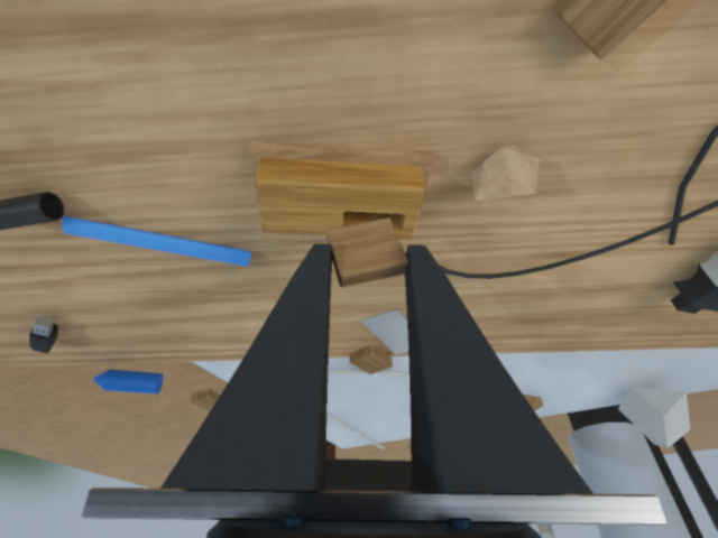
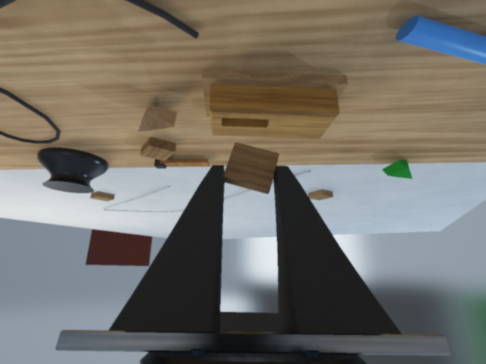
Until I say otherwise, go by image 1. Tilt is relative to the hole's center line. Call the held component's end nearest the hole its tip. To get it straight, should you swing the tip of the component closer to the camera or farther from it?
farther

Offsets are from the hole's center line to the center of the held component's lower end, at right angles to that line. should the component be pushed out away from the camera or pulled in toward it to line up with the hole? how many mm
pushed out away from the camera, 7.0 mm

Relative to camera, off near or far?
Near

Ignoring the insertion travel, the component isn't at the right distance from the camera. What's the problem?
It's too close to the camera.

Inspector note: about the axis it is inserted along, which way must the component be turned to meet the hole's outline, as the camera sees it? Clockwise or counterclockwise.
clockwise

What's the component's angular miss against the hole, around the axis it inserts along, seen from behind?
3 degrees counterclockwise

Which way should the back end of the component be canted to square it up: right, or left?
It should be canted left.

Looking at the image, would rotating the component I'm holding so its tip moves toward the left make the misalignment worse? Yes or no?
Yes

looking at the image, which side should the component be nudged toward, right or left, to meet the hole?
right

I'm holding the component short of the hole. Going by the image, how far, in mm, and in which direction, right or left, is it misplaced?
5.9 mm, left

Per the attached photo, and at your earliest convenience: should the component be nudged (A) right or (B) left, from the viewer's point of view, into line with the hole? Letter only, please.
A
